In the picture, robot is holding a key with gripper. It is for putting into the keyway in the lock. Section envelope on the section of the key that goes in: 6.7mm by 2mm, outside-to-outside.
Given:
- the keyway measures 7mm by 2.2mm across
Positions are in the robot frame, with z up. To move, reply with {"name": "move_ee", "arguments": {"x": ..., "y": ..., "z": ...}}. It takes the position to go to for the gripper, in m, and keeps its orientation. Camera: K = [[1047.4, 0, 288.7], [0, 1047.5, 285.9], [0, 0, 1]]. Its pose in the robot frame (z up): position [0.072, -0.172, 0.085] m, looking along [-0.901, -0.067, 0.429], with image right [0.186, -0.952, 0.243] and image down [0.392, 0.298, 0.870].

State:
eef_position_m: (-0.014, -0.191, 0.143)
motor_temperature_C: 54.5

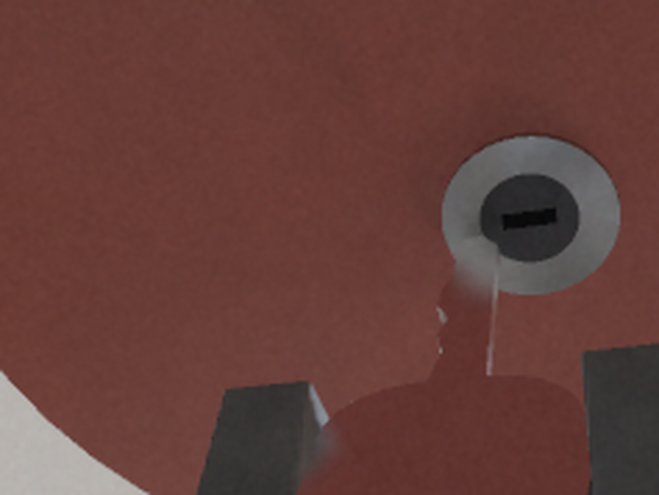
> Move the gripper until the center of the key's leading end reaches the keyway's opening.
{"name": "move_ee", "arguments": {"x": -0.013, "y": -0.199, "z": 0.142}}
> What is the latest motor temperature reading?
54.5 C
